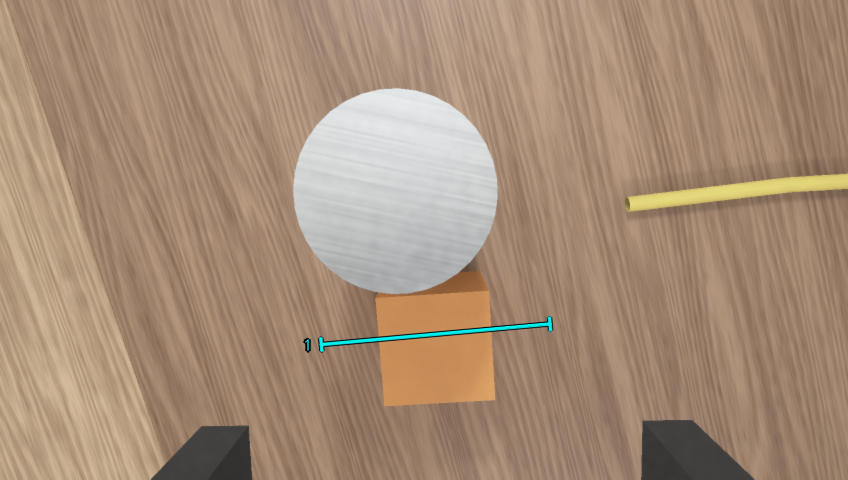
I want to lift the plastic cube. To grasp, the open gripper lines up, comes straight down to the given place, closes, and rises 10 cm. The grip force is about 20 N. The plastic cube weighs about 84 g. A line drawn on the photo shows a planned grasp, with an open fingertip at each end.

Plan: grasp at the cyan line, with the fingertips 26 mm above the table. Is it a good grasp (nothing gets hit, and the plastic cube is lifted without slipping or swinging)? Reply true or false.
true
